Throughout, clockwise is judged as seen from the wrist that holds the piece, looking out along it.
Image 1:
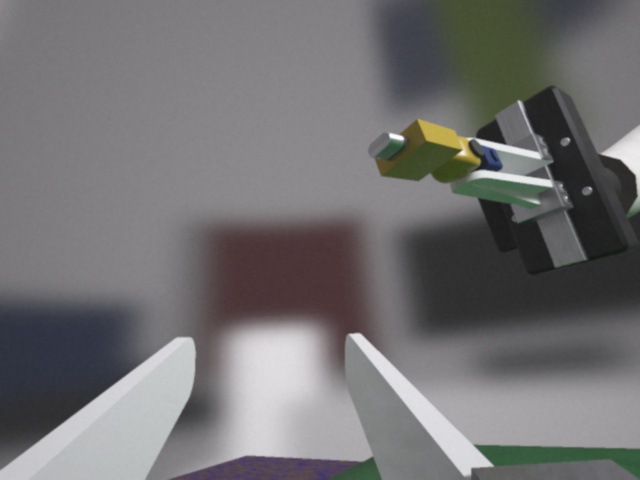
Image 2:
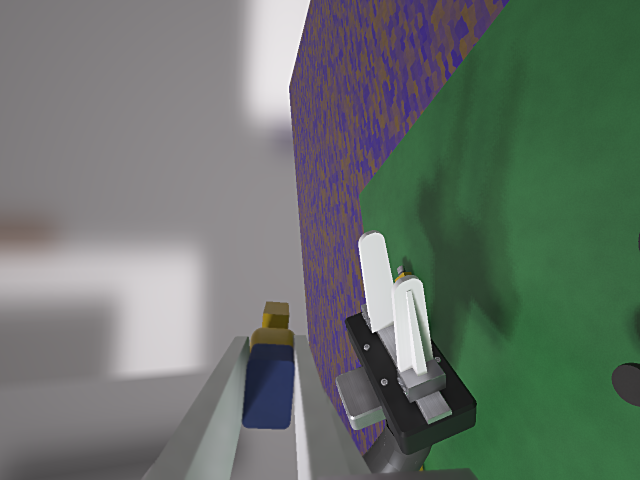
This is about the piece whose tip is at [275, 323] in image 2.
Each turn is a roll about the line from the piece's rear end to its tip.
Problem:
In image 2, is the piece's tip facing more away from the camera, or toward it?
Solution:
away
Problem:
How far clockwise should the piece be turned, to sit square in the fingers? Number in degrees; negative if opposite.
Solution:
-5
